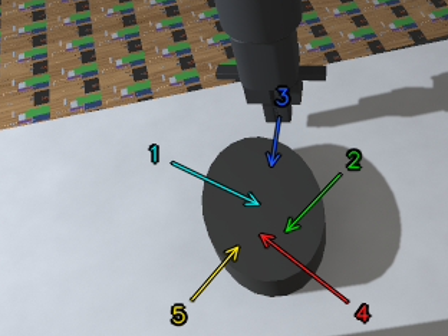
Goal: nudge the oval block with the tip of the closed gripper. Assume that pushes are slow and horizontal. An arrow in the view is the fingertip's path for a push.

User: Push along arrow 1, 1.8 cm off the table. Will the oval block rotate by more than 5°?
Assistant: No.
